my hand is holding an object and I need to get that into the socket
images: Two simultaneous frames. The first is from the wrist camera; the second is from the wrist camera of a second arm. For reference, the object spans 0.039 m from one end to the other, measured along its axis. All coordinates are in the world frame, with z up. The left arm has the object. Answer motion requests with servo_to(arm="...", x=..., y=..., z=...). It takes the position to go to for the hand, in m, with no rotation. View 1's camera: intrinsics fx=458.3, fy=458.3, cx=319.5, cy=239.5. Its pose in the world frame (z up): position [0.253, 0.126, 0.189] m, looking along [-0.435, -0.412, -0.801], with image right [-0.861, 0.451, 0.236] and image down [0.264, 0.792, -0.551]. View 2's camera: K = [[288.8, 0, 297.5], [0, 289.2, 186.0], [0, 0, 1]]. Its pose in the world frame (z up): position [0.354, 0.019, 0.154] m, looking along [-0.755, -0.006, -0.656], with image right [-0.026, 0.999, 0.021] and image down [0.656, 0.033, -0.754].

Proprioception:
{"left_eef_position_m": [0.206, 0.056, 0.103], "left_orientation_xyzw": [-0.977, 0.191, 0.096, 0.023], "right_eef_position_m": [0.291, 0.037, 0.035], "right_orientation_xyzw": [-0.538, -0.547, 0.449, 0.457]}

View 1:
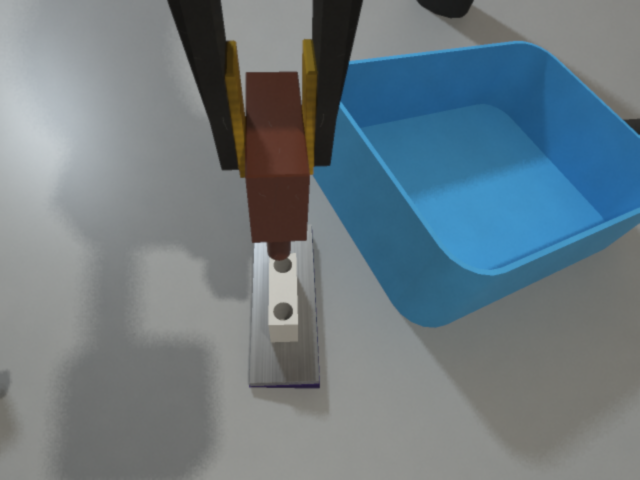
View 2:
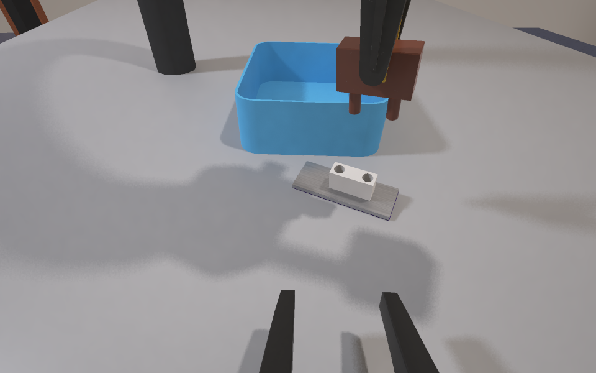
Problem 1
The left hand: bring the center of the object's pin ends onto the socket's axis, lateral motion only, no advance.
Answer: servo_to(arm="left", x=0.203, y=0.050, z=0.103)
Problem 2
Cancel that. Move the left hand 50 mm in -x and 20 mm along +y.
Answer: servo_to(arm="left", x=0.156, y=0.076, z=0.103)
